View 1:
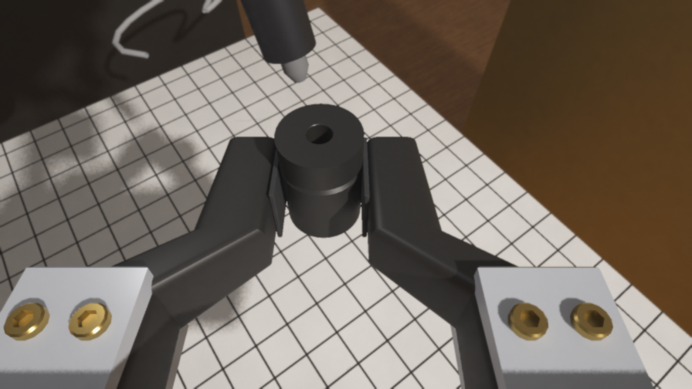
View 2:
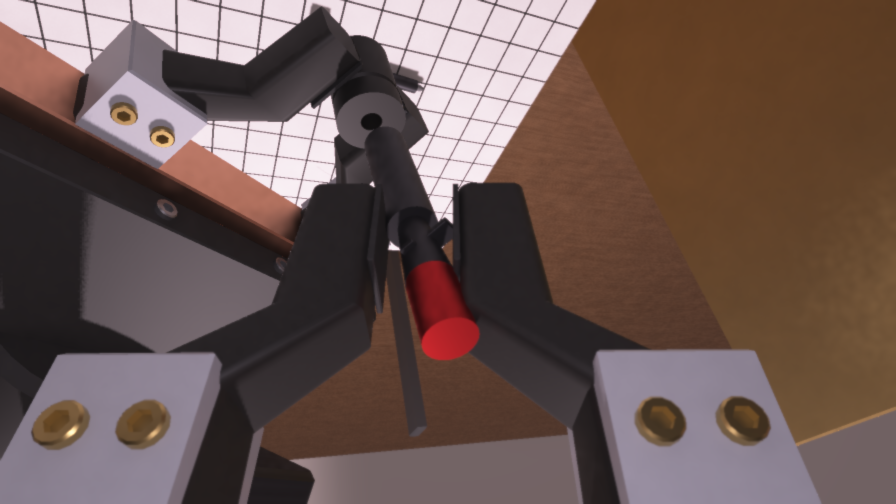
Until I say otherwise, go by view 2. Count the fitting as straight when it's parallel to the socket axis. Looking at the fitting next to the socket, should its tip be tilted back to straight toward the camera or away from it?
Its tip should be tilted back toward the camera.
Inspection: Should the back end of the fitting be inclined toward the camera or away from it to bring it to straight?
The back end should be inclined 15.8° away from the camera.
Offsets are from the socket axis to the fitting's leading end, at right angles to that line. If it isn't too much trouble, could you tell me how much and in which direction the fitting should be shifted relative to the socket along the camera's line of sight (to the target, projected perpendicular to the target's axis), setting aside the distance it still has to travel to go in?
3.7 mm away from the camera
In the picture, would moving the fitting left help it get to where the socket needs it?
Yes
